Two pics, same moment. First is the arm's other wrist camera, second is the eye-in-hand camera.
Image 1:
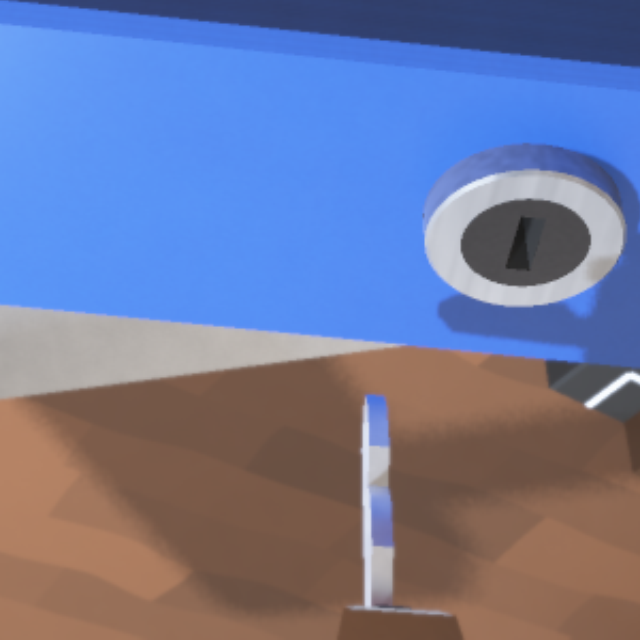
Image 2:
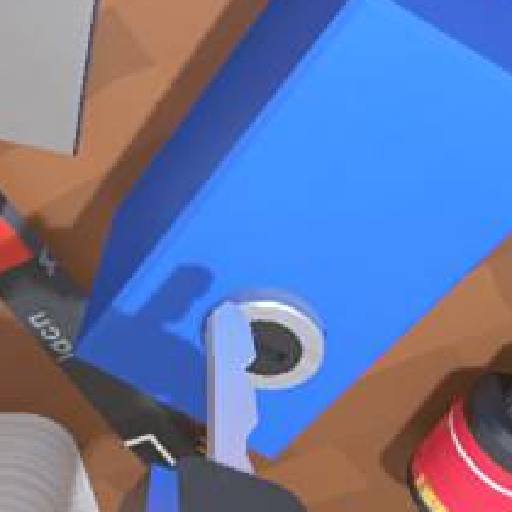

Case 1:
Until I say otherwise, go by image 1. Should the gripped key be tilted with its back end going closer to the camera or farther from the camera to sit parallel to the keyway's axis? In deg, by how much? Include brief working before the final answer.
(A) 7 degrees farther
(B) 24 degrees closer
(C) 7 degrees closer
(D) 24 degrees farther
Tip at (374, 402)
20 mm back along its center line: (379, 572)
If it were straight, that would be at (376, 588)
The difference has a component of 14.4 px closer to the camera
At about 5.96 px/mm, that's 14.4 / 5.96 = 2.4 mm
Its back end leans asin(2.4 / 20) = 7° that way, so its tip points farther from the camera
Answer: A

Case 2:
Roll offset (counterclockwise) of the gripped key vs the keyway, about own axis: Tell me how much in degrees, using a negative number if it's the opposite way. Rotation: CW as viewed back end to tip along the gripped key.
3

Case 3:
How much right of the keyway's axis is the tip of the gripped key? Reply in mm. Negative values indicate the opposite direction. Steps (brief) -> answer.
Tip at (374, 402), keyway at (525, 243)
Gap along the axis ≈ 10.7 mm
Pushed straight in, it lands at (372, 319)
Its miss has a component of 157.1 px left
Scale that way ≈ 9.62 px/mm
Offset = 157.1 / 9.62 = 16.3 mm
Answer: -16.3

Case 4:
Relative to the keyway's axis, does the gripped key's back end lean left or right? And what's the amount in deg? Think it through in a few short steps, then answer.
Tip at (374, 402)
20 mm back along its center line: (379, 572)
If it were straight, that would be at (376, 588)
The difference has a component of 4.6 px right
At about 11.1 px/mm, that's 4.6 / 11.1 = 0.4 mm
Its back end leans asin(0.4 / 20) = 1° that way, so its tip points left
Answer: Right, 1 degree

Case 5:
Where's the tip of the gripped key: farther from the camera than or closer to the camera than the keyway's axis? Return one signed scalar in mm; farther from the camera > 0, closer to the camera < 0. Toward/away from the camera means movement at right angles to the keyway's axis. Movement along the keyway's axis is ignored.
10.8

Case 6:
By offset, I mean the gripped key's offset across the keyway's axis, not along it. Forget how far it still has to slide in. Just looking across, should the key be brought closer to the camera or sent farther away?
closer
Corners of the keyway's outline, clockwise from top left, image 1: (520, 216), (546, 218), (529, 270), (505, 267)
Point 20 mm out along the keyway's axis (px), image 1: (546, 410)
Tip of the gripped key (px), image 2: (230, 307)
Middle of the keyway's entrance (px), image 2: (264, 348)
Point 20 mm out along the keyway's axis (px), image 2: (257, 447)
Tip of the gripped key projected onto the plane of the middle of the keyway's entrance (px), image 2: (236, 260)

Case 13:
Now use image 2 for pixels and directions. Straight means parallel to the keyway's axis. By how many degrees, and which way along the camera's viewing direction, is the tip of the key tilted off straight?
3° toward the camera

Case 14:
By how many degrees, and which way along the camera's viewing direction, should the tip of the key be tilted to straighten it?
3° away from the camera
